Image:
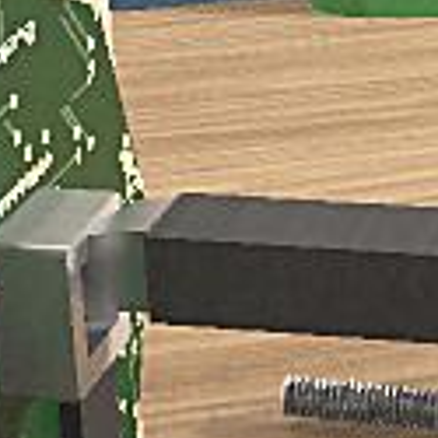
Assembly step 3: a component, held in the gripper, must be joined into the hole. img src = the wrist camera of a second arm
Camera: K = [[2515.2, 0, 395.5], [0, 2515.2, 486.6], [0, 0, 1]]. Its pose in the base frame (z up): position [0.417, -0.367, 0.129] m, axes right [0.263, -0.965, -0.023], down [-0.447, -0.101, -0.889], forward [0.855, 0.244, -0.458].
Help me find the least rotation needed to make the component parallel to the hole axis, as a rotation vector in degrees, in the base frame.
[0, 0, 0]

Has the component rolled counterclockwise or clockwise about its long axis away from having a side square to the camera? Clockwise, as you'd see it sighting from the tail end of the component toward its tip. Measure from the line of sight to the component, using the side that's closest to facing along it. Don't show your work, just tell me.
Counterclockwise

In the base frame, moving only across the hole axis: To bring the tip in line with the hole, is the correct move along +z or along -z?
-z

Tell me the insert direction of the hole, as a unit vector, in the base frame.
[-0.04, 1.00, 0.00]

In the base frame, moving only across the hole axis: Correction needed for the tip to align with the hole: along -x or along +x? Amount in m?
0.000 m

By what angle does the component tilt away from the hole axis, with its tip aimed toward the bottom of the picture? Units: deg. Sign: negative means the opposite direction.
0

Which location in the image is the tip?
(97, 252)

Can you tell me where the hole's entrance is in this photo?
(100, 294)

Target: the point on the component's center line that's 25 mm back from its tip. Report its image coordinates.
(385, 271)

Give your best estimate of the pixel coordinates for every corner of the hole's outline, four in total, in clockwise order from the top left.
(112, 231), (119, 320), (88, 358), (80, 267)

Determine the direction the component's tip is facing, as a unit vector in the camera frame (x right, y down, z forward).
[-0.98, -0.08, 0.21]

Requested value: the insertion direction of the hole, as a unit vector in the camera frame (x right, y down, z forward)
[-0.98, -0.08, 0.21]

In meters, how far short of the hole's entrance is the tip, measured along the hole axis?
0.000 m

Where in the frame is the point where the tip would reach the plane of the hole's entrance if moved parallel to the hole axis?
(95, 252)
